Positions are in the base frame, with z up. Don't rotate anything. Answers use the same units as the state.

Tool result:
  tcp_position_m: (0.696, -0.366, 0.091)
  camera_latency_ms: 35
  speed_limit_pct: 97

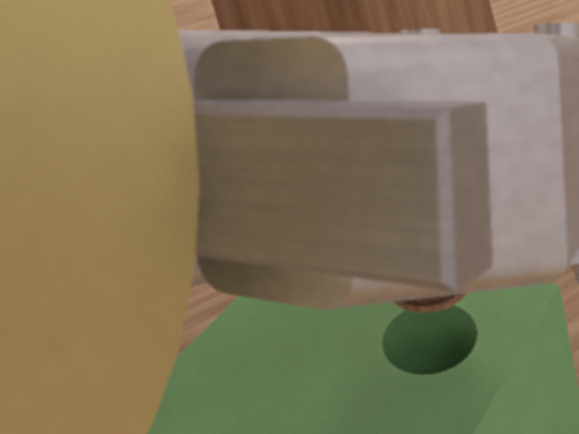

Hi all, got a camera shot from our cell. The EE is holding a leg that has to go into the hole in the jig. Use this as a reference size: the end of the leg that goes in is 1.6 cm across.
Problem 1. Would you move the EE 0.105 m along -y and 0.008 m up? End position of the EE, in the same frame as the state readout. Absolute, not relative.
(0.696, -0.471, 0.099)
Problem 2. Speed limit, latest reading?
97%
